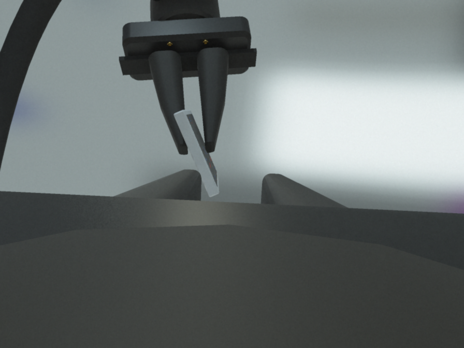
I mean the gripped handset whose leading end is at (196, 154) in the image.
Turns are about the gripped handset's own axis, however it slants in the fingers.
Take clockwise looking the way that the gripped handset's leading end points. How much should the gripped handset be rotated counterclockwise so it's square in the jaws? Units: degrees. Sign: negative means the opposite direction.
18.7
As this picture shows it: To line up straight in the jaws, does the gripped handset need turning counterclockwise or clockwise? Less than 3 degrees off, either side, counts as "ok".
Clockwise
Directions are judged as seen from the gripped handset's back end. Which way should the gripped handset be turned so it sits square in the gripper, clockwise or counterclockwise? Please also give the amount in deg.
18.7 degrees counterclockwise
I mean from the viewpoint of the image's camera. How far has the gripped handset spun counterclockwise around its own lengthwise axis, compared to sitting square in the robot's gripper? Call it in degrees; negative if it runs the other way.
18.7
